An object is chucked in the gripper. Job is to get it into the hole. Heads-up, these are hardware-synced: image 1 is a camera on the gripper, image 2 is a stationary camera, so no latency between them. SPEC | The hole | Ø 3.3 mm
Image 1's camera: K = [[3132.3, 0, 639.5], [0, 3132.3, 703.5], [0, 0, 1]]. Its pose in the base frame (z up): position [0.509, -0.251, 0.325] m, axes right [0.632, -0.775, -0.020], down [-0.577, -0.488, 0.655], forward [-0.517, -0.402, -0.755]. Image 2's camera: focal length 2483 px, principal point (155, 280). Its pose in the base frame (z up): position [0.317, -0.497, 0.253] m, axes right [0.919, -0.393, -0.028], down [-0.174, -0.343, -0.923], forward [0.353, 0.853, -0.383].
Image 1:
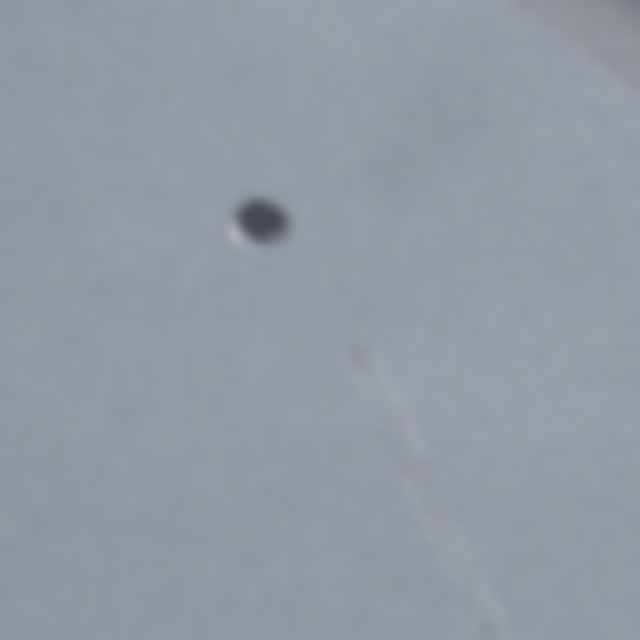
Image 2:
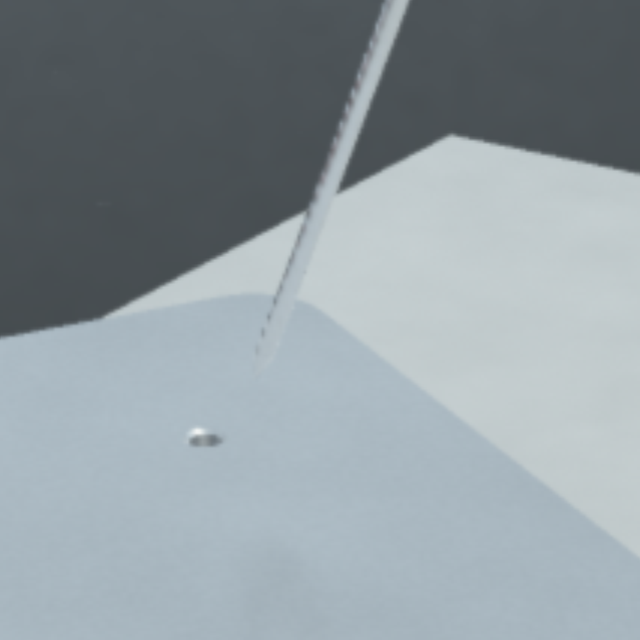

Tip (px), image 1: (354, 341)
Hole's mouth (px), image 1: (259, 225)
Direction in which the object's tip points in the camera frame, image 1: [-0.32, -0.62, 0.72]
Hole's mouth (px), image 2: (205, 437)
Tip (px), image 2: (255, 378)
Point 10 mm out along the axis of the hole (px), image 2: (203, 343)
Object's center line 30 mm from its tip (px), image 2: (357, 106)
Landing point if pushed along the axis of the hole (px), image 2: (256, 463)
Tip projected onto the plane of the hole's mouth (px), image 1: (366, 266)

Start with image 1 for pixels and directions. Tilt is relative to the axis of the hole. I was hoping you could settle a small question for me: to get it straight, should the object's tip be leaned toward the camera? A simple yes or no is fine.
Yes

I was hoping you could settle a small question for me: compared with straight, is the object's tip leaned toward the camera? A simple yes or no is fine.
No

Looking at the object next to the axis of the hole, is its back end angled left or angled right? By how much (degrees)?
Right, 19.4°

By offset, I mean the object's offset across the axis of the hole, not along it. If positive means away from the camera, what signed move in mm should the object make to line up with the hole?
-2 mm

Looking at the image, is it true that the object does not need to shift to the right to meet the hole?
Yes

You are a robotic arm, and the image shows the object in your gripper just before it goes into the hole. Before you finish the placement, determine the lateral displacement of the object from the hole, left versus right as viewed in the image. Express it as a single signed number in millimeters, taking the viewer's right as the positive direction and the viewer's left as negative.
+7 mm
